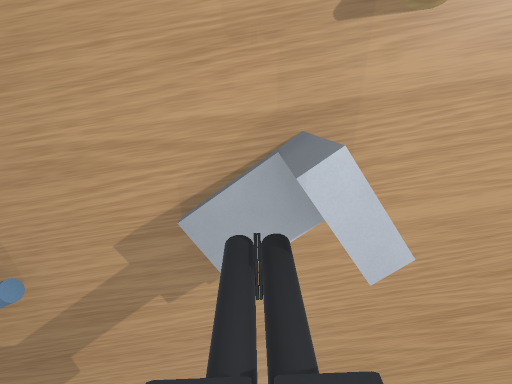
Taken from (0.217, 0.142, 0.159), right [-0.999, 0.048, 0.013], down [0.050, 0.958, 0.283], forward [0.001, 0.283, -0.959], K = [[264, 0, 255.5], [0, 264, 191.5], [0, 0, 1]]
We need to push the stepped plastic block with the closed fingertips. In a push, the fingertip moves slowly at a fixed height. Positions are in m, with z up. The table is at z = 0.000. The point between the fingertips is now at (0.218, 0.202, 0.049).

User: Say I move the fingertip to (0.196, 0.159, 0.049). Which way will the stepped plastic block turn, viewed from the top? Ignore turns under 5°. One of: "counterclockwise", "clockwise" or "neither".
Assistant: clockwise

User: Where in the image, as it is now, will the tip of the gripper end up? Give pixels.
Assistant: (304, 154)

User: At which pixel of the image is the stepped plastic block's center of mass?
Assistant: (295, 202)

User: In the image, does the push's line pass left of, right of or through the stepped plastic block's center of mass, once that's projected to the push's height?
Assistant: Left of it
